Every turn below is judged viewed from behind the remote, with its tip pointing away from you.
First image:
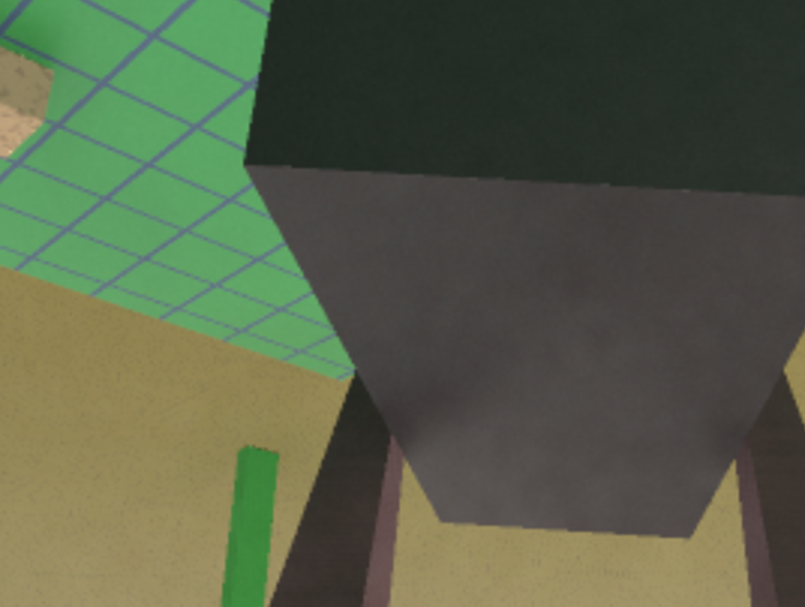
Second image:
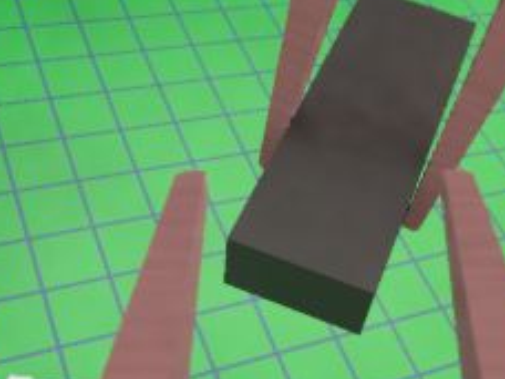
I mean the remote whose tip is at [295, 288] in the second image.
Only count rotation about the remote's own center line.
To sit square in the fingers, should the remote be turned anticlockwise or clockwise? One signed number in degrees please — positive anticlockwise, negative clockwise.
4
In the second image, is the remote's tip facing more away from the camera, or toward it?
Toward
